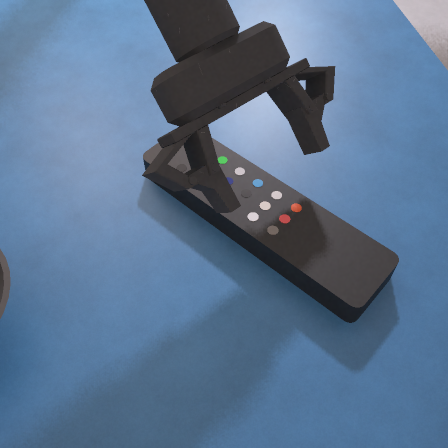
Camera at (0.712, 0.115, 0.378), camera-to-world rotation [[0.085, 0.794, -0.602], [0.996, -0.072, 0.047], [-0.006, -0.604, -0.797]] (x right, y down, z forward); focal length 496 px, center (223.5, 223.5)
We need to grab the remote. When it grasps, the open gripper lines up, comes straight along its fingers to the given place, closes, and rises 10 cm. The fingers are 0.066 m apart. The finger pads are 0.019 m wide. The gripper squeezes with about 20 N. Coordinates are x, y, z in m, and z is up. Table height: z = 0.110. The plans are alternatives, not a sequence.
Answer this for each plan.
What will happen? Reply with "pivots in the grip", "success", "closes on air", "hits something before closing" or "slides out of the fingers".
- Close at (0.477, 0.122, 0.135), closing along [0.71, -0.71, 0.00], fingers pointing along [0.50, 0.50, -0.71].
success
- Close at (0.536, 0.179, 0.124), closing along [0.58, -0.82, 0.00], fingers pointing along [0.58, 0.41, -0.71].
success
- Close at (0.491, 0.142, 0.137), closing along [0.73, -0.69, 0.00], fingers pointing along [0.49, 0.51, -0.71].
closes on air
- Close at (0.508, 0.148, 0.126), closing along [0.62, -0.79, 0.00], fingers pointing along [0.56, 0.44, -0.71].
success
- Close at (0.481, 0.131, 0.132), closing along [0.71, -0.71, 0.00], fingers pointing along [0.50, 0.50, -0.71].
success
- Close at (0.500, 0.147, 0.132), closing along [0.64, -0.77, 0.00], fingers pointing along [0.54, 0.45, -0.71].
success
